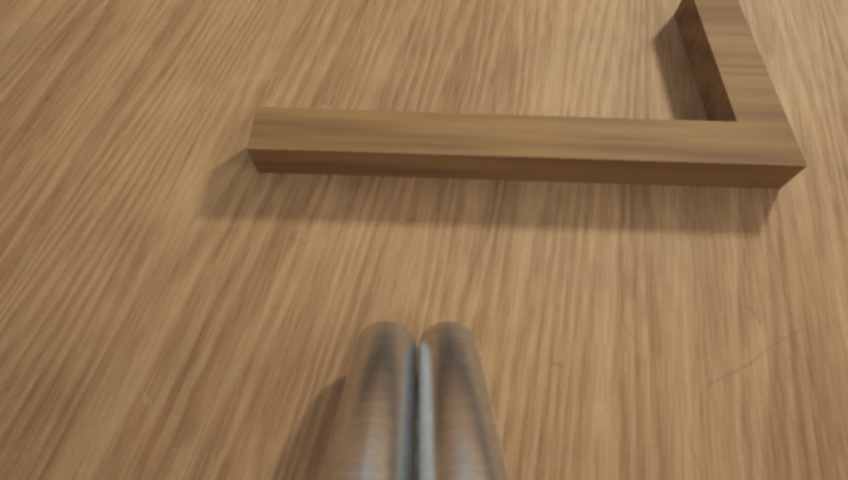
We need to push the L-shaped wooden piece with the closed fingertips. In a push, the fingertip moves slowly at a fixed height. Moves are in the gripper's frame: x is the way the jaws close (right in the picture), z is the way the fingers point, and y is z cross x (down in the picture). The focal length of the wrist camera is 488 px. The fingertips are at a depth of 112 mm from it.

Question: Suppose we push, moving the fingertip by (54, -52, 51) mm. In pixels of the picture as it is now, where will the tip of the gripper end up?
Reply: (599, 108)

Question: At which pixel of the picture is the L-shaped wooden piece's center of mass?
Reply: (584, 121)

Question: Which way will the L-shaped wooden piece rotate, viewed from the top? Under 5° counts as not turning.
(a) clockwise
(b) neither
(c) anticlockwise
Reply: b

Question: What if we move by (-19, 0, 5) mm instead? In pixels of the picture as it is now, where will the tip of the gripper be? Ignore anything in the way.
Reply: (336, 335)
